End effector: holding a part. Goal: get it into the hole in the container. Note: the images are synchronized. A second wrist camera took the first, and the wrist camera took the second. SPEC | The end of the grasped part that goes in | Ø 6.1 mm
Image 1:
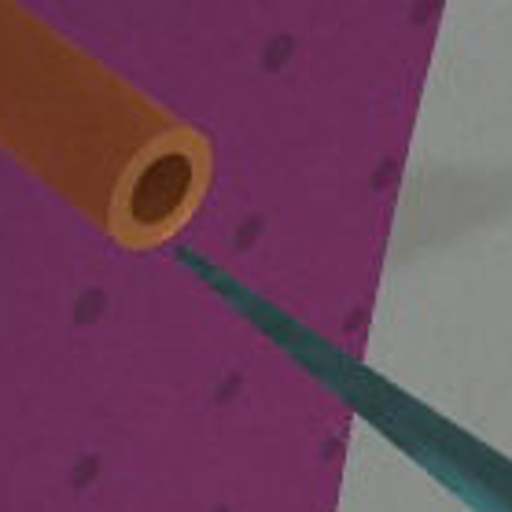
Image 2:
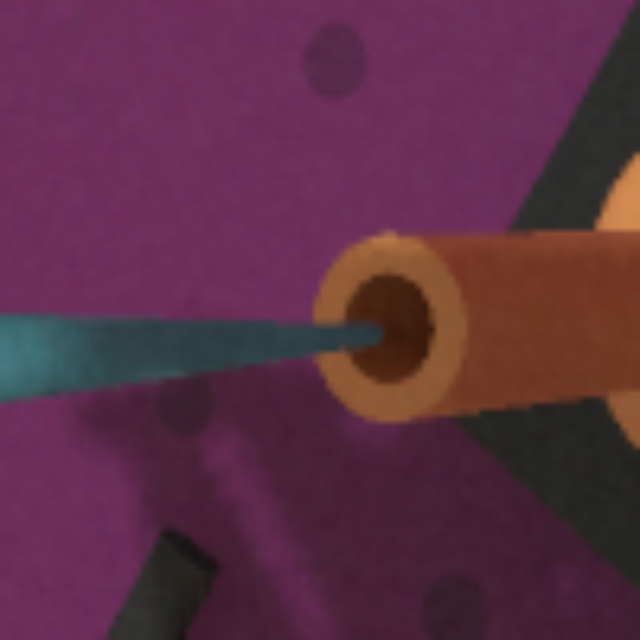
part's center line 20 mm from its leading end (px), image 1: (342, 374)
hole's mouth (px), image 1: (161, 189)
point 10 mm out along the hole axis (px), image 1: (234, 244)
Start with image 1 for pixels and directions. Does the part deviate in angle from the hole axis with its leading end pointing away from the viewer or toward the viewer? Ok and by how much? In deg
0 deg
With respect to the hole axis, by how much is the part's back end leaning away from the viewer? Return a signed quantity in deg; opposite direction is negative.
0
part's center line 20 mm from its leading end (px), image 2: (171, 348)
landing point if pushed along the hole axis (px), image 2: (431, 330)
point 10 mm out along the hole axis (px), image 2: (297, 334)
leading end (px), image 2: (375, 334)
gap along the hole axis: 6.4 mm
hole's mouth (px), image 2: (387, 328)
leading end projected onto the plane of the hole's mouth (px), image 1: (134, 215)
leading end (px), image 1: (179, 250)
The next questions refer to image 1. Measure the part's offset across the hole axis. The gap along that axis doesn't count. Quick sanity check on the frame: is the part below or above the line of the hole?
Below
